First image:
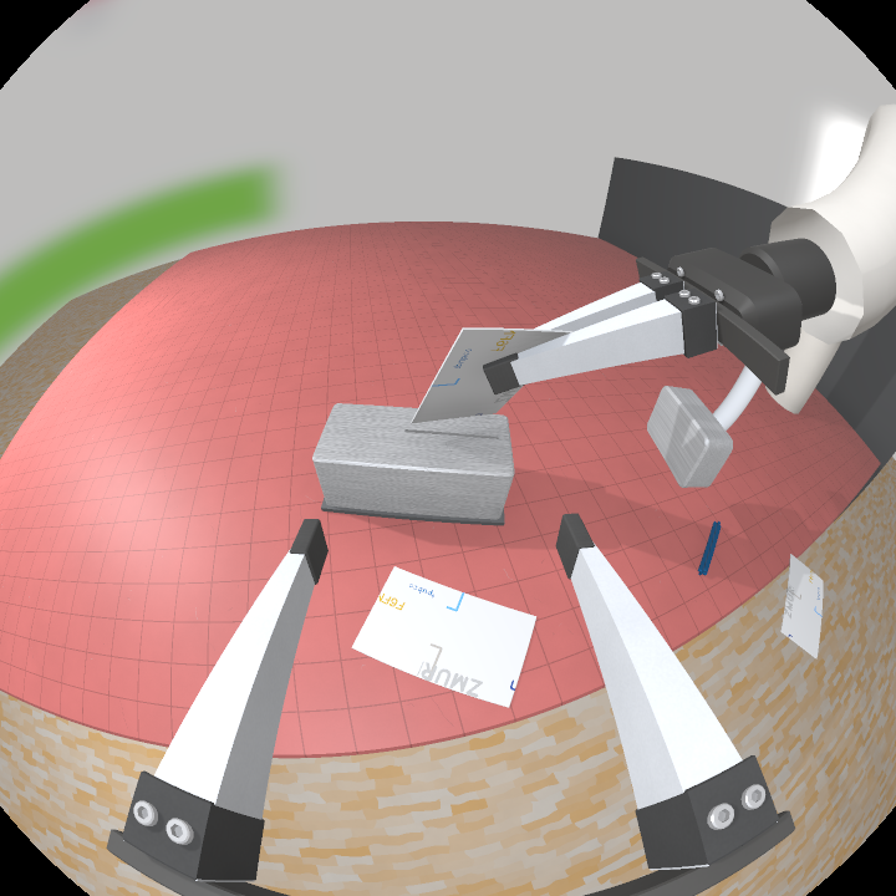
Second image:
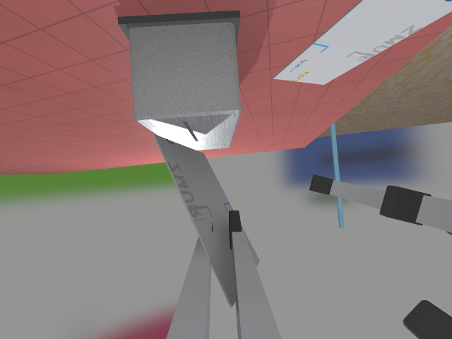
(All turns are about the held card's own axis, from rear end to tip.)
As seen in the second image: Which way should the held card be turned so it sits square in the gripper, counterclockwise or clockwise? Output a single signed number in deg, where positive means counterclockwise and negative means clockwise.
-26
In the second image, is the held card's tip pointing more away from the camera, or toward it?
Away
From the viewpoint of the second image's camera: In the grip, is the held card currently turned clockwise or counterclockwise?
Counterclockwise
